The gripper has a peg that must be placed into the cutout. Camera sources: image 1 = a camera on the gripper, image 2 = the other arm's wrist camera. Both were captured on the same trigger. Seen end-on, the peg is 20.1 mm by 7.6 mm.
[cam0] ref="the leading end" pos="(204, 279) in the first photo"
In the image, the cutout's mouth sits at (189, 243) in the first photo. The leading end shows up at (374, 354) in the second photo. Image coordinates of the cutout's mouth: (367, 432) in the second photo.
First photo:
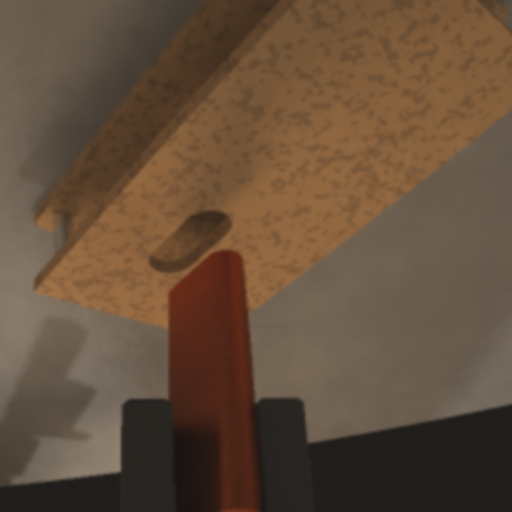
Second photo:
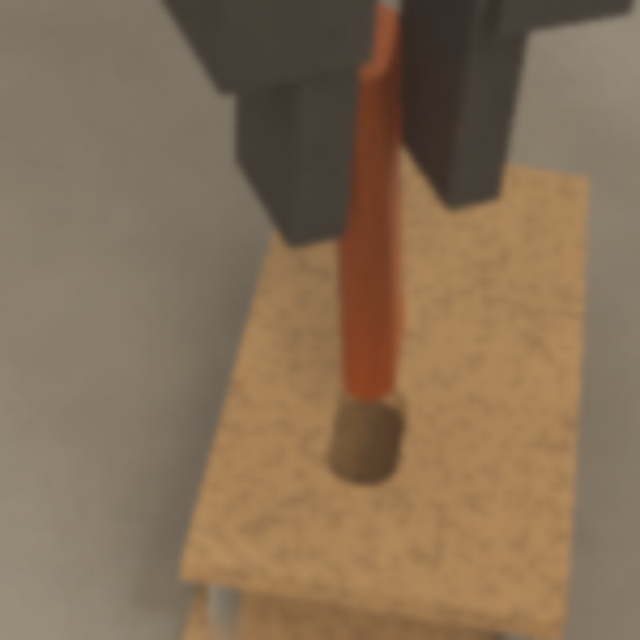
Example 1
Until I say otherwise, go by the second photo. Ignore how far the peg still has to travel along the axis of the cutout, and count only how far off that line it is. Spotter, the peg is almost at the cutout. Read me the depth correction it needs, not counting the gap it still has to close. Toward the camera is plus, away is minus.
+3.7 mm
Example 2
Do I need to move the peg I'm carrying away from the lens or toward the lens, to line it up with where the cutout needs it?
I need to move it toward the lens.
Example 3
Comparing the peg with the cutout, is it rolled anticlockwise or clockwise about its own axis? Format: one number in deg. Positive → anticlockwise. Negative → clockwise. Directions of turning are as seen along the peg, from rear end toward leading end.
1
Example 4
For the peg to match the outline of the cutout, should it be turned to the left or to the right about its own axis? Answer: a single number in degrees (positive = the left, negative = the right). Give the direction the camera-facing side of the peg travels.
1
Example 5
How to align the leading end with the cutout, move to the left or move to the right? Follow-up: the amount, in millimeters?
Right, 0.5 mm
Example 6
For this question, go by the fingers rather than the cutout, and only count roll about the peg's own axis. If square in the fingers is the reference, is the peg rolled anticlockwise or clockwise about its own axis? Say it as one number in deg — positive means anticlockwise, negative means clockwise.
-31
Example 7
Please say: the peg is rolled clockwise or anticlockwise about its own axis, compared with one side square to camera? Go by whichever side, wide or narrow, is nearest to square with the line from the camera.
Clockwise
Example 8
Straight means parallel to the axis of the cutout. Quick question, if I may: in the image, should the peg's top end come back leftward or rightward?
It should come back 7° rightward.
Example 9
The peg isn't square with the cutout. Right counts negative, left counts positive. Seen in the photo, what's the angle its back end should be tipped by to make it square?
-7°
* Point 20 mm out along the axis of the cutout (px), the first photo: (201, 324)
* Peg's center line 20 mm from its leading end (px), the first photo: (208, 365)
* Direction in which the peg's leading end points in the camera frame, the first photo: [0.04, -0.82, 0.57]
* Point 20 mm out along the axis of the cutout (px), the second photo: (381, 326)
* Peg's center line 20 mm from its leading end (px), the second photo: (370, 240)
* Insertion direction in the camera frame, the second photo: [-0.04, 0.64, 0.77]
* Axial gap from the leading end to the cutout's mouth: 11.7 mm
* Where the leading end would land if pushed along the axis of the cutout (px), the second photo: (366, 415)
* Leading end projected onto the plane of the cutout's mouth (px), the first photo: (197, 233)
